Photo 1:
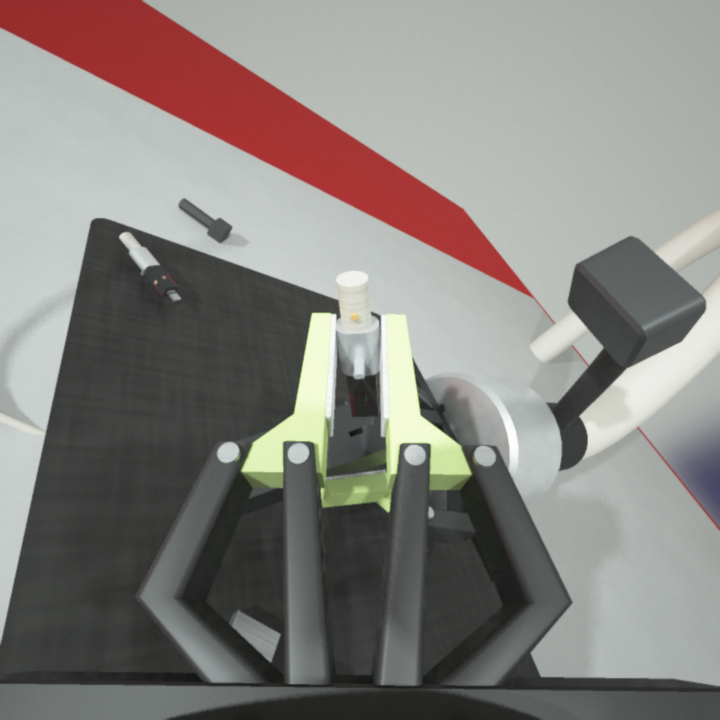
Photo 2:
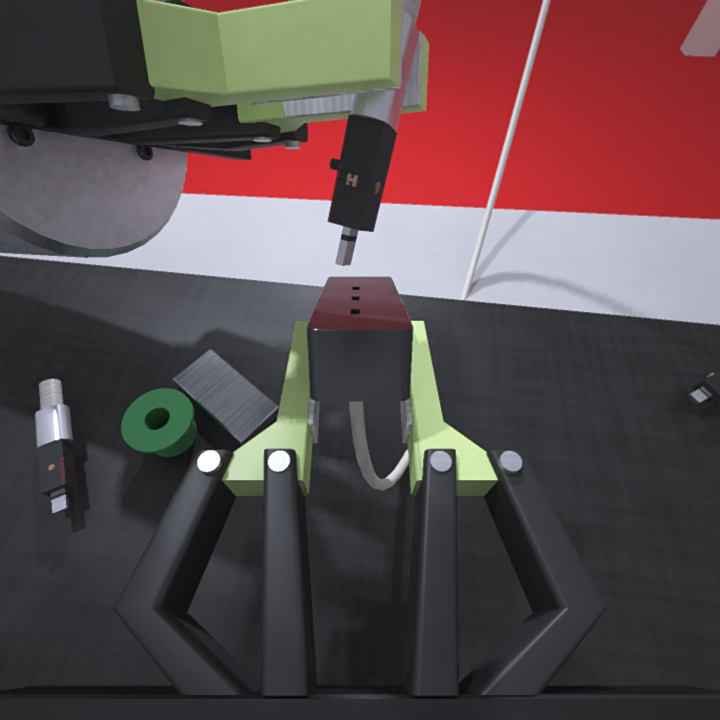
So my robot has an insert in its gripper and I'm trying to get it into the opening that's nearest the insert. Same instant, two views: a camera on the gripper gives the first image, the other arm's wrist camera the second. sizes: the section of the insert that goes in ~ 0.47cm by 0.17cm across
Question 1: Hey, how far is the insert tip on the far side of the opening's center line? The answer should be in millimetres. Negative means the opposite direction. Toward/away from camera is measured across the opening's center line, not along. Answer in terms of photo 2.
-3
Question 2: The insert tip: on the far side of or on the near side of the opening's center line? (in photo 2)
Near side
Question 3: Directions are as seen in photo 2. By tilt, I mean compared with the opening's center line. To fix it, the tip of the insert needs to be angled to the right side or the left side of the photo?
It needs to be angled to the right side.
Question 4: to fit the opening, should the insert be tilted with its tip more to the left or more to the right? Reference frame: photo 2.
right
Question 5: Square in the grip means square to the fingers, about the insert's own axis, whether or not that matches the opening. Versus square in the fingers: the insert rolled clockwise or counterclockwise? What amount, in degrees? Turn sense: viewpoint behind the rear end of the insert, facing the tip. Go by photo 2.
Clockwise, 1°
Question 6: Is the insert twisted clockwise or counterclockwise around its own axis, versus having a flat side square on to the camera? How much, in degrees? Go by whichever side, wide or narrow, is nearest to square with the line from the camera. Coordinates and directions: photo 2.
Clockwise, 22°
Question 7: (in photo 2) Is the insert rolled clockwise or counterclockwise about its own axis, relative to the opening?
Clockwise
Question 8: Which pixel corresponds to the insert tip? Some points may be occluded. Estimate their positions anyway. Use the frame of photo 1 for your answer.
[366, 422]
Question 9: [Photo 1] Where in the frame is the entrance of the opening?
[356, 432]
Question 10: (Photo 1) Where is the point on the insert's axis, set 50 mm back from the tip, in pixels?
[354, 306]
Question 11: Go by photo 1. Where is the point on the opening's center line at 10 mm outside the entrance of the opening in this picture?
[356, 420]
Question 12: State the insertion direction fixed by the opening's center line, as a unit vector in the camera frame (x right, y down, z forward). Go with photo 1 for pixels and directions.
[-0.01, 0.55, 0.84]
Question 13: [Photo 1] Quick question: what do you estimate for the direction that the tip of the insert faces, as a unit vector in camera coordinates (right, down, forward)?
[0.07, 0.72, 0.69]
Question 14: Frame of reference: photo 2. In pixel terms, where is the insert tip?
[343, 264]
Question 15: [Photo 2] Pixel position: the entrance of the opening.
[355, 311]
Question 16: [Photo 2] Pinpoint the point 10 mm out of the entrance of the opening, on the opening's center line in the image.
[354, 268]
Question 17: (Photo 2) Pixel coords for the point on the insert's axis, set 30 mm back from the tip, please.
[376, 110]
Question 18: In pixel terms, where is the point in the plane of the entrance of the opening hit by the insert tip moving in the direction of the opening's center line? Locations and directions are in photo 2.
[343, 314]
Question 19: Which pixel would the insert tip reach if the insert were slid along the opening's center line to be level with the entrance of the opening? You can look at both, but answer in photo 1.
[366, 435]
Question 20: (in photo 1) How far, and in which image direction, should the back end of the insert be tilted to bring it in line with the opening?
5° to the right
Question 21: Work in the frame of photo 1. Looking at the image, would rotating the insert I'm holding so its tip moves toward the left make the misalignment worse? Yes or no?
No
